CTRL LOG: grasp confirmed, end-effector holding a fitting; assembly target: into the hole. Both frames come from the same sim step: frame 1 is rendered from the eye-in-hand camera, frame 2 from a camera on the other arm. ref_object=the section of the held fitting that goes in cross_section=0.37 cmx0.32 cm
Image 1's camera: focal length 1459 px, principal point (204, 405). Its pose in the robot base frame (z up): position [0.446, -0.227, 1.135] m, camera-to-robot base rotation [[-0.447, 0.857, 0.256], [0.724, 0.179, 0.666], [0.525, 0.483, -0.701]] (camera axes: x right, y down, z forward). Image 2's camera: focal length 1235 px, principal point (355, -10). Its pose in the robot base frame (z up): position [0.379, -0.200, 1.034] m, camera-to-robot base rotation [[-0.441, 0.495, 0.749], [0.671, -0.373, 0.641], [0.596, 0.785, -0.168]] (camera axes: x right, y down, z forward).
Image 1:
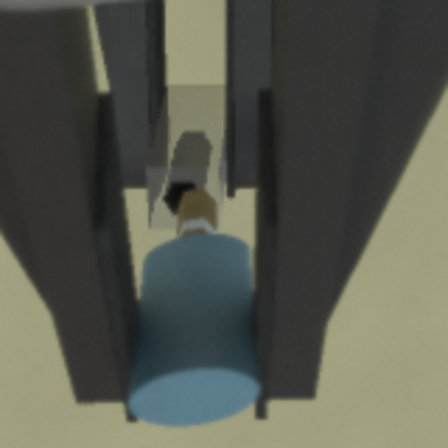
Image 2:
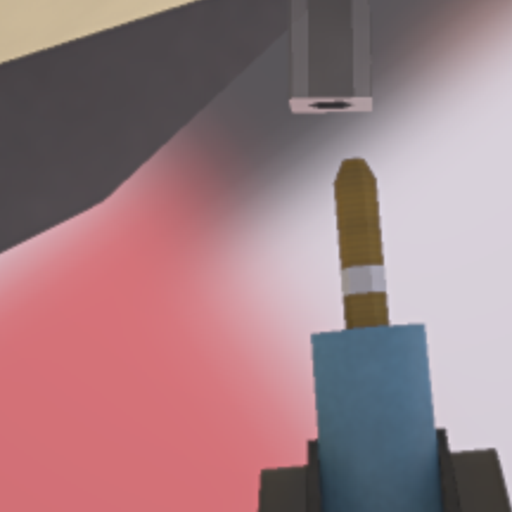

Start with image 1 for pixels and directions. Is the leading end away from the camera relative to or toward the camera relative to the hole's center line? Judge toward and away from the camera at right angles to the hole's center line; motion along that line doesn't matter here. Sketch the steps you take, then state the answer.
Image 1: leading end at (197, 198), hole at (183, 198)
Image 2: leading end at (353, 159), hole at (331, 105)
Let g be the gap along the axis, d the offset away from image 1's camera, and s the offset to the right in image 1
s ≈ 1.4 mm
In image 1 it looks -0.3 mm out along the axis: 0.41 g + 0.91 d - 0.01 s = -0.3
In image 2 it looks 4.7 mm out along the axis: 0.98 g + 0.18 d + 0.03 s = 4.7
Solving: g = 5.2 mm, d = -2.7 mm
=> Toward
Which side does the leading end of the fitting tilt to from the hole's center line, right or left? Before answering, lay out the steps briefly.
Leading end at (197, 198)
30 mm back along its center line: (194, 342)
If it were straight, that would be at (170, 355)
The difference has a component of 21.9 px right
At about 12.8 px/mm, that's 21.9 / 12.8 = 1.7 mm
Its rear end leans asin(1.7 / 30) = 3° that way, so its leading end points left
=> Left
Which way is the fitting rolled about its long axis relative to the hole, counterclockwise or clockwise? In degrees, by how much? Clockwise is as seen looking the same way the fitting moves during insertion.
Counterclockwise, 8°
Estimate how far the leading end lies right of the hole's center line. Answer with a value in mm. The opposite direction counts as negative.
1.4
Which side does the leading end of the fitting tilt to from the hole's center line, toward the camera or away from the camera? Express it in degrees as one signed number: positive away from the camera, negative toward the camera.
3
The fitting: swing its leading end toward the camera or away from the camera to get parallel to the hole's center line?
Toward
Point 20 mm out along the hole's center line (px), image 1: (165, 291)
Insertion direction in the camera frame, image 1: [0.07, -0.53, 0.85]
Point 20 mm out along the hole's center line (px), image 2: (334, 340)
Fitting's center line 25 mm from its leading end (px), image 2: (379, 472)
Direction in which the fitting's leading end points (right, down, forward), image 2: [-0.08, -0.95, 0.31]
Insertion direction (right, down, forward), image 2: [-0.02, -0.96, 0.27]
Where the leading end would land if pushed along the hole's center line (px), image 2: (352, 99)
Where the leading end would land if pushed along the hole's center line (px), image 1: (201, 177)
